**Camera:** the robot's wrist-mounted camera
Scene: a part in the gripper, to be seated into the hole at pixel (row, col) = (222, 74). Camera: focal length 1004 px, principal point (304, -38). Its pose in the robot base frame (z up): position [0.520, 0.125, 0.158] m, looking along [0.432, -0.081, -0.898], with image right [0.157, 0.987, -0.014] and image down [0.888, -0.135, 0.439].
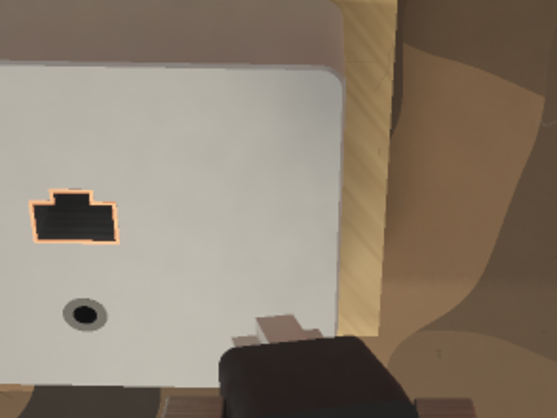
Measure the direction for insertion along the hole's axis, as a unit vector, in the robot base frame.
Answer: [0.00, 0.00, -1.00]
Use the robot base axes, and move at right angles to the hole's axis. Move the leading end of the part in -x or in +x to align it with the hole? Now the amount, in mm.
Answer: -x, 8.3 mm
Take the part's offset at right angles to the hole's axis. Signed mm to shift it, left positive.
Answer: 31.3 mm
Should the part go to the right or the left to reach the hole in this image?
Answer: The left
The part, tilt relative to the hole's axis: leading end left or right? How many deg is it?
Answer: Left, 5°
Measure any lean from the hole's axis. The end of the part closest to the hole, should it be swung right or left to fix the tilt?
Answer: It should be swung right.
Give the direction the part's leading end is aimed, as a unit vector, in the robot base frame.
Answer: [0.49, -0.27, -0.83]
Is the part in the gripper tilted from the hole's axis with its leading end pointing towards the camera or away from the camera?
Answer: Away
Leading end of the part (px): (275, 358)
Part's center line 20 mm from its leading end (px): (301, 408)
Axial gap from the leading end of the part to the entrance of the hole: 22.3 mm
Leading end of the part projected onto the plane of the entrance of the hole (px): (281, 241)
